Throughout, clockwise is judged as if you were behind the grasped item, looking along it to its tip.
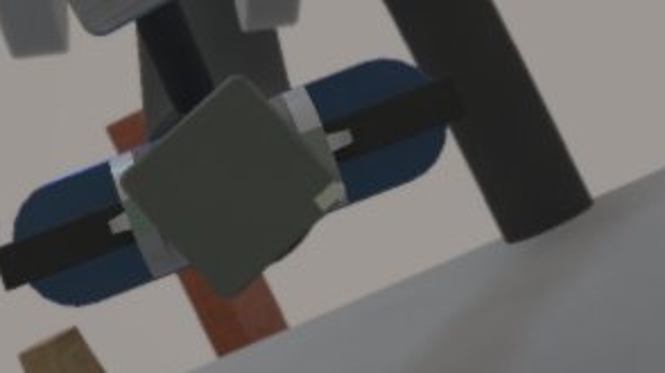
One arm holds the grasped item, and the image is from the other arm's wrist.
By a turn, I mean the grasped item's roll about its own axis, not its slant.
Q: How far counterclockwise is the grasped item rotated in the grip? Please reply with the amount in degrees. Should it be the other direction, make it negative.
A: -21
